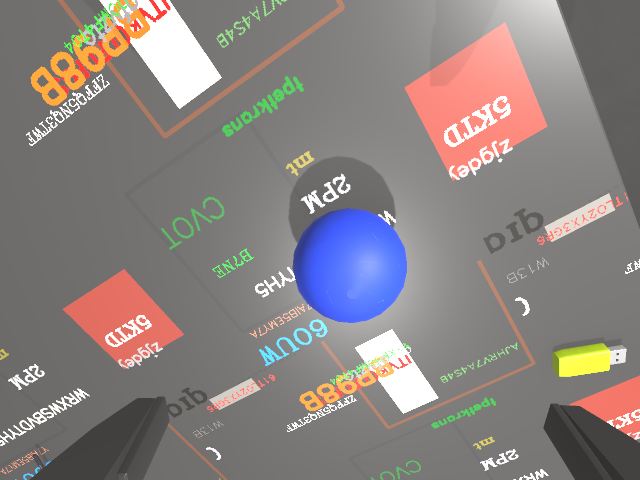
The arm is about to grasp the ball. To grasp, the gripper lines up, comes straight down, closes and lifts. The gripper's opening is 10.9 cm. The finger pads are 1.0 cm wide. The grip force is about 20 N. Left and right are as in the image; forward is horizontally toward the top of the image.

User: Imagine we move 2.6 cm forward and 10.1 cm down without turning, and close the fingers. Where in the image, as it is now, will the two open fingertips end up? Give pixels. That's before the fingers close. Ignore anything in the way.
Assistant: (234, 211) and (452, 214)

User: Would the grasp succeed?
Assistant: No.
